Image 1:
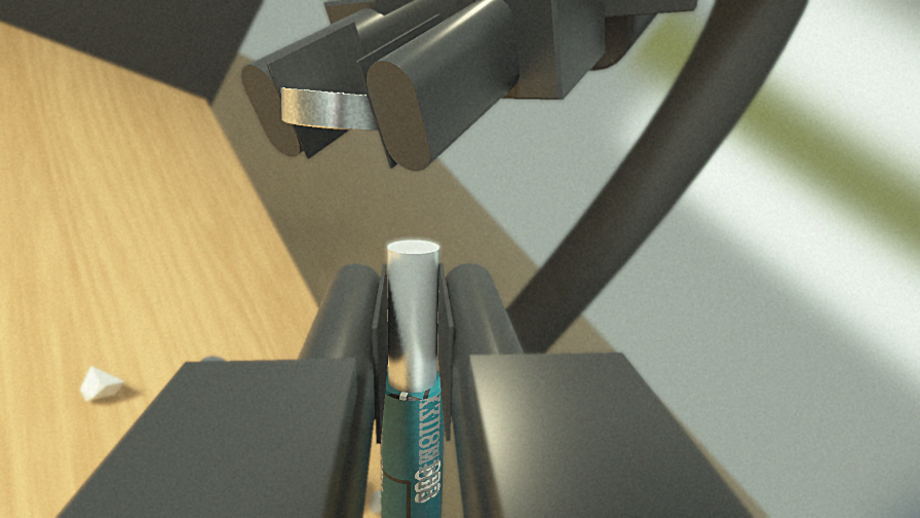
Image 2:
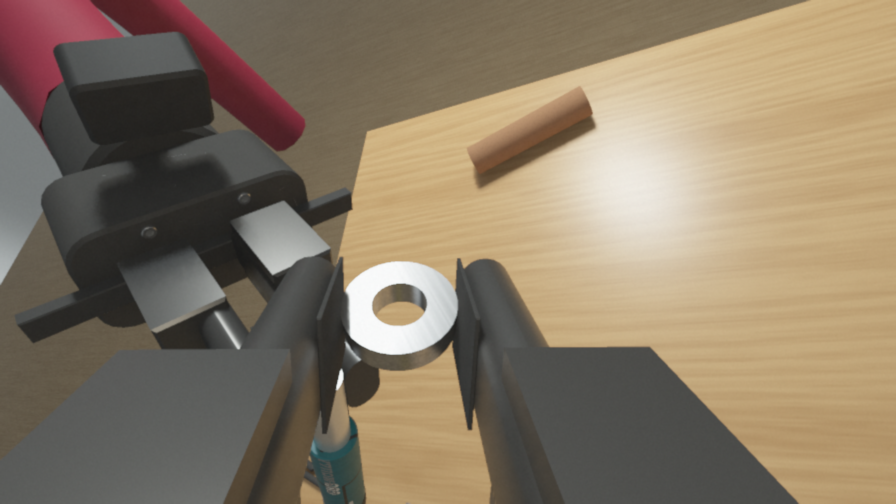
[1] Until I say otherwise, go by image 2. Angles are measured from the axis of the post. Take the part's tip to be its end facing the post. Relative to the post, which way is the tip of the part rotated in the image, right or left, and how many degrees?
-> Right, 3 degrees
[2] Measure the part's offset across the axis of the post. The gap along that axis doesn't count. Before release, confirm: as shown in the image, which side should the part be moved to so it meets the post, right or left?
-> Left
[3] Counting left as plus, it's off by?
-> -21.1 mm
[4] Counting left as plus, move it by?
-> 21.1 mm
